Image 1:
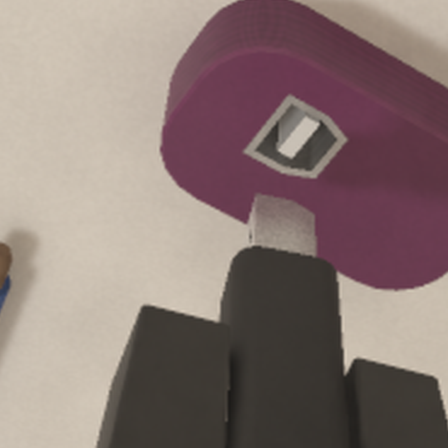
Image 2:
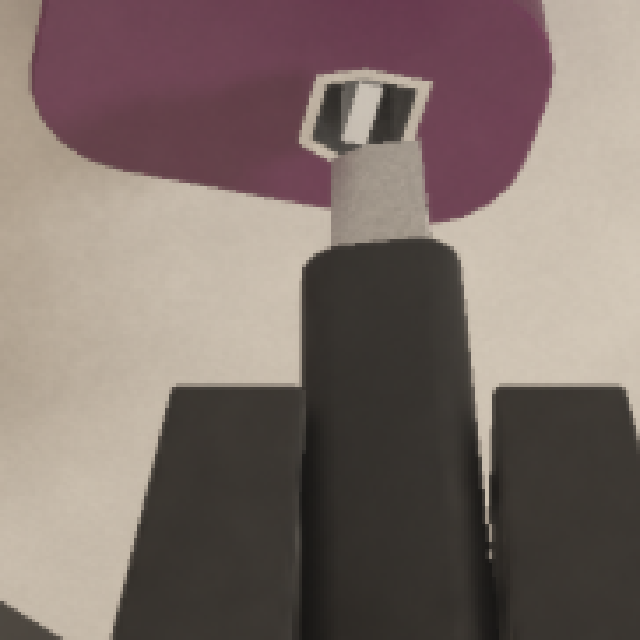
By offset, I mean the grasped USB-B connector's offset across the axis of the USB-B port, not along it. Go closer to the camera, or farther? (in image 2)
Farther.
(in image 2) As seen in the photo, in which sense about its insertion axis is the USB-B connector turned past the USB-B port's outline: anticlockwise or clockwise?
anticlockwise
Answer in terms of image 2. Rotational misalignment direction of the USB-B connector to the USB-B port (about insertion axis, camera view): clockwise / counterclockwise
counterclockwise
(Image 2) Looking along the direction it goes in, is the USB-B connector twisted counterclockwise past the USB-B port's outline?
Yes.
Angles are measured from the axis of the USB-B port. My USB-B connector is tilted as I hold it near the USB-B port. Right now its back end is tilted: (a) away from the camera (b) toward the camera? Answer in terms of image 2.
a
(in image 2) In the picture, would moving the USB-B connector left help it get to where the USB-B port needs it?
Yes
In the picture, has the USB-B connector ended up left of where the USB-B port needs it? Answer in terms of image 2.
No
